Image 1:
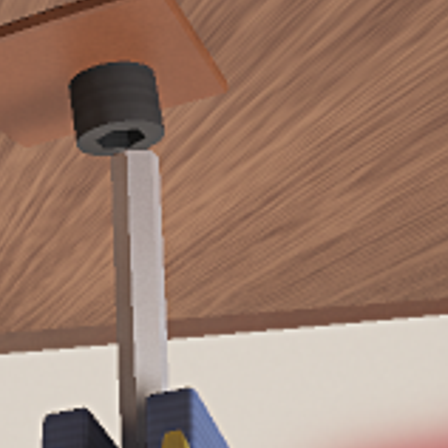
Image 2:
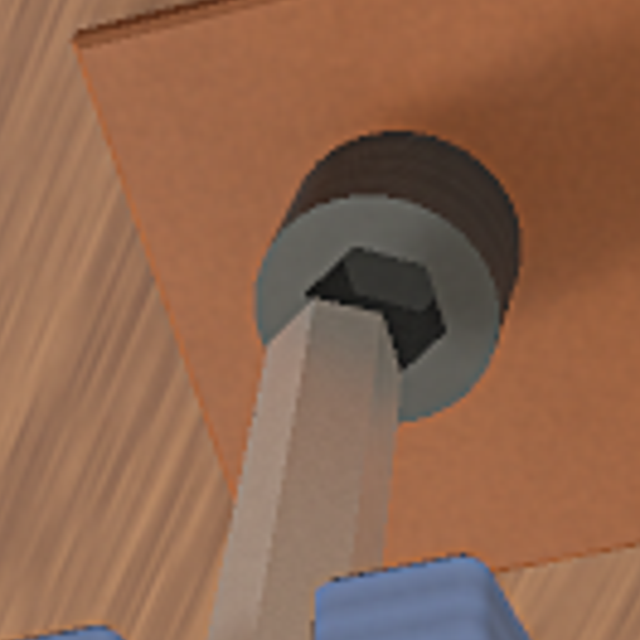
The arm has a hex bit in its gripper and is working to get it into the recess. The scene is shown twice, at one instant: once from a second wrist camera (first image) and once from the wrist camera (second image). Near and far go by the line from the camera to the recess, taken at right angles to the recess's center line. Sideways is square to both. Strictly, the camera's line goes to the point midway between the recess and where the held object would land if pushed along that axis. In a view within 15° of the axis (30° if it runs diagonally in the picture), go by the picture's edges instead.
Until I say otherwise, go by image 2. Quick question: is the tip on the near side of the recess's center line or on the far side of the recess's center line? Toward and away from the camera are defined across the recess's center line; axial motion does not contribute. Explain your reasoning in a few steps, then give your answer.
Image 2: tip at [335, 356], recess at [376, 312]
Image 1: tip at [134, 154], recess at [120, 139]
Let g be the gap along the axis, d the offset away from image 2's camera, and s the offset to the right in image 2
s ≈ -1.1 mm
In image 2 it looks 3.0 mm out along the axis: 0.44 g + 0.9 d + 0.01 s = 3.0
In image 1 it looks 2.6 mm out along the axis: 0.93 g - 0.35 d - 0.13 s = 2.6
Solving: g = 3.3 mm, d = 1.7 mm
=> Far side

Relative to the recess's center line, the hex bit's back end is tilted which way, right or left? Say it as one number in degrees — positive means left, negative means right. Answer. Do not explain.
-5
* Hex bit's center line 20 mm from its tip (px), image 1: [139, 287]
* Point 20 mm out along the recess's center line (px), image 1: [141, 266]
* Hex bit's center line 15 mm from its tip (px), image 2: [317, 475]
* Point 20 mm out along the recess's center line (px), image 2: [308, 480]
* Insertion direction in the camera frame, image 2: [0.16, -0.42, 0.90]
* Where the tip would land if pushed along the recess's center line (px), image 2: [346, 331]
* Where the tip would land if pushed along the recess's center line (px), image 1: [131, 134]
